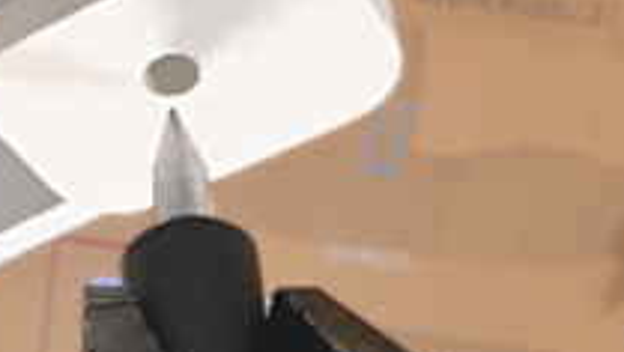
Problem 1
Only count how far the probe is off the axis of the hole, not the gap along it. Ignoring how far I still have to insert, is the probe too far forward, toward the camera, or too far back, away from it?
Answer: It's too far back.

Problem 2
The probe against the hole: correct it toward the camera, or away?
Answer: toward the camera
